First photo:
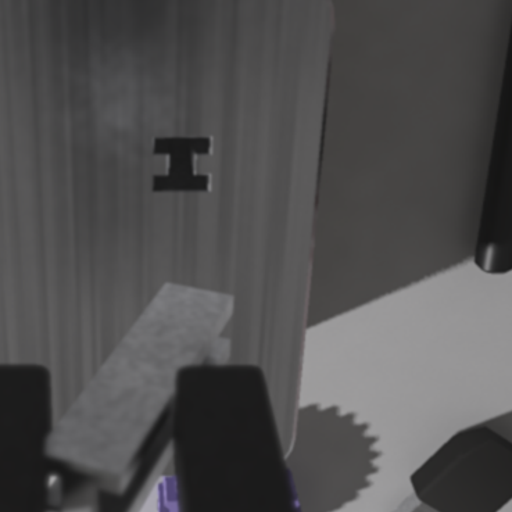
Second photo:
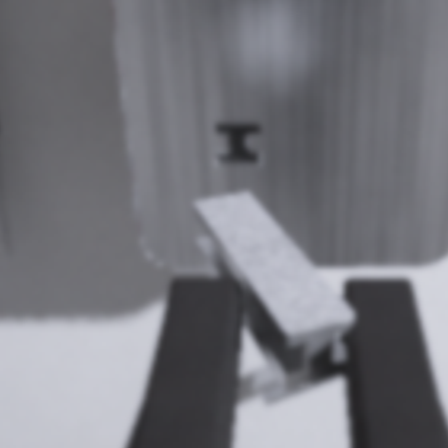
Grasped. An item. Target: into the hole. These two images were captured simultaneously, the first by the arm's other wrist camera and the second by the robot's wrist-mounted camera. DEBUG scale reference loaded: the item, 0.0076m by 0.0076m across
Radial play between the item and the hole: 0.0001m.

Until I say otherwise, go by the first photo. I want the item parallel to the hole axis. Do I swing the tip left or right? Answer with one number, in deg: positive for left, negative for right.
+22.6

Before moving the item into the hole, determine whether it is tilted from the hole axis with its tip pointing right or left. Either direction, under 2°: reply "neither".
Right

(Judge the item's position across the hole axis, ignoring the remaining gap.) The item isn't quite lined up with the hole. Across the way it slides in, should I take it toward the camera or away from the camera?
toward

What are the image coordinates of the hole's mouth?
[181, 164]

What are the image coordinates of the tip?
[199, 317]

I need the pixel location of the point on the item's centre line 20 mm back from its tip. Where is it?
[130, 420]

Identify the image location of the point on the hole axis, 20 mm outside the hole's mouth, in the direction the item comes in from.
[191, 225]

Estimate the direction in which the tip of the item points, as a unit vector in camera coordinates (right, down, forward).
[0.39, -0.46, 0.79]

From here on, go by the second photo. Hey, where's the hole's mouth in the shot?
[238, 144]

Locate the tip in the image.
[221, 221]

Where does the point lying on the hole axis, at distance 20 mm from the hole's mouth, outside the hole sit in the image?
[230, 196]

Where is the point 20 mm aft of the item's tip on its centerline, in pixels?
[276, 295]

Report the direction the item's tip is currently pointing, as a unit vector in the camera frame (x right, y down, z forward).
[-0.38, -0.42, 0.82]

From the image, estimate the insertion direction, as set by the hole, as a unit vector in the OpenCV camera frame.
[0.01, -0.48, 0.88]

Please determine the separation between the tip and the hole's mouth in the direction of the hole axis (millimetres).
35 mm

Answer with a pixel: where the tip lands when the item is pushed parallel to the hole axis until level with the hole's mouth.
[237, 123]

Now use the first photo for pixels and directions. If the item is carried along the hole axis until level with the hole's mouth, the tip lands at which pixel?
[180, 192]

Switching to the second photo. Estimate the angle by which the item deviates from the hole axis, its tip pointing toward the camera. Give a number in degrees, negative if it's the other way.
-5.6

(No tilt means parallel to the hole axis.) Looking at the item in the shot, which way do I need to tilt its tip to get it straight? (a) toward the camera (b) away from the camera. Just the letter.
a
